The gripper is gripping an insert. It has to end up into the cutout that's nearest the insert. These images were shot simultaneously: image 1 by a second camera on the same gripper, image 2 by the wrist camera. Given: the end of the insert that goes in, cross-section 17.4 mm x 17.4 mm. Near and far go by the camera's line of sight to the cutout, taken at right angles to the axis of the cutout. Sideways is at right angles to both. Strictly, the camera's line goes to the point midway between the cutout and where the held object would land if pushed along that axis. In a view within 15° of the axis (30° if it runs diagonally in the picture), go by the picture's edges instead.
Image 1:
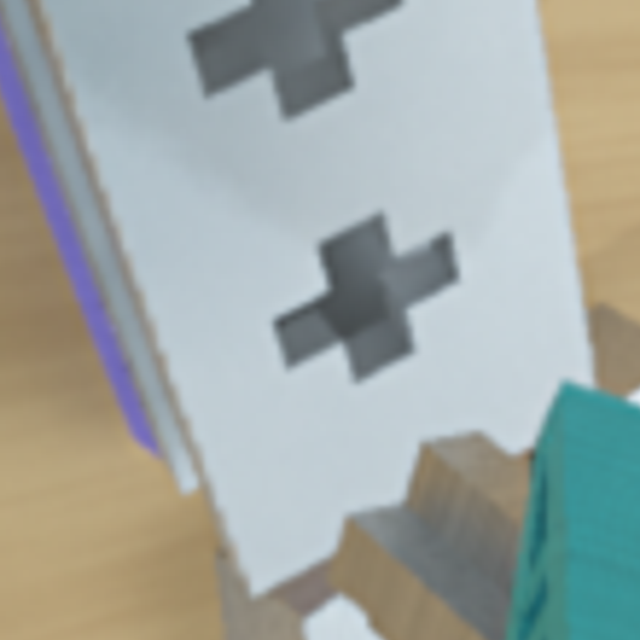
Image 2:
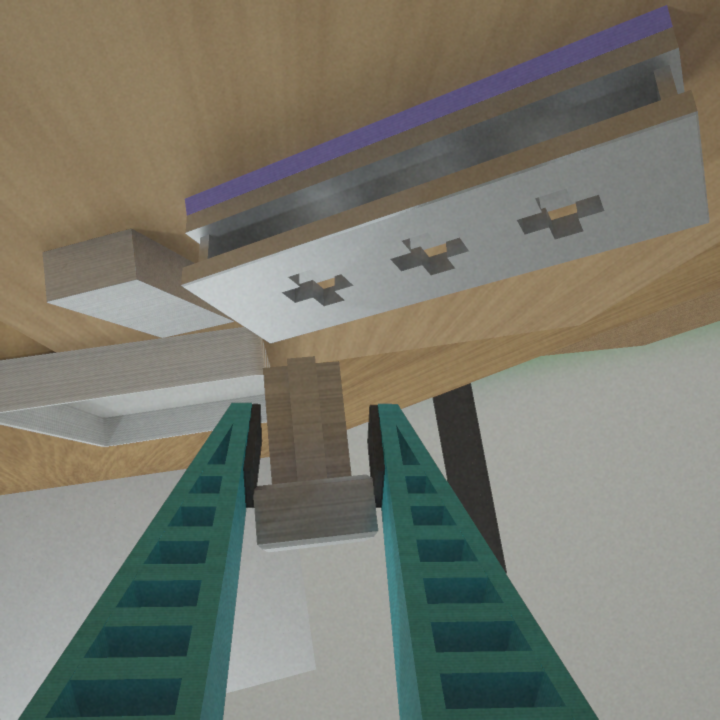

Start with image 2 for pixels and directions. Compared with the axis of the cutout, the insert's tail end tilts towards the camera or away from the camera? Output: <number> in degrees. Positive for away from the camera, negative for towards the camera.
8
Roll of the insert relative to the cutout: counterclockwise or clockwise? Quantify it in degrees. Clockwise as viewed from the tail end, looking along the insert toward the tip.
31° clockwise
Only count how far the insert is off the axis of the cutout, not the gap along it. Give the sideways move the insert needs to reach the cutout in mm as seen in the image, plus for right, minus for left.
+4.0 mm
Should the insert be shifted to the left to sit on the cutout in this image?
No
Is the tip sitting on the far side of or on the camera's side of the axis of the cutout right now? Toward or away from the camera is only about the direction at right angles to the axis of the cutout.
camera's side
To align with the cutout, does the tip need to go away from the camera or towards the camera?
away
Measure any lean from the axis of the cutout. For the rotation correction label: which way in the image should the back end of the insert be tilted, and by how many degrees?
Left, 5°
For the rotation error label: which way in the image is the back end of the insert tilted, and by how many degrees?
Right, 5°
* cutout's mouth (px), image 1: [368, 300]
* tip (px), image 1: [422, 529]
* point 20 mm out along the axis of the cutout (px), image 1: [482, 440]
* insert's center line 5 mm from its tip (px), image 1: [462, 564]
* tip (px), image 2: [301, 368]
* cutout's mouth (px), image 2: [317, 289]
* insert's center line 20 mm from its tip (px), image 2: [309, 453]
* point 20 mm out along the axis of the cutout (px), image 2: [317, 359]
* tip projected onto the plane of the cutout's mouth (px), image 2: [301, 273]
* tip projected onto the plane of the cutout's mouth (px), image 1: [279, 339]
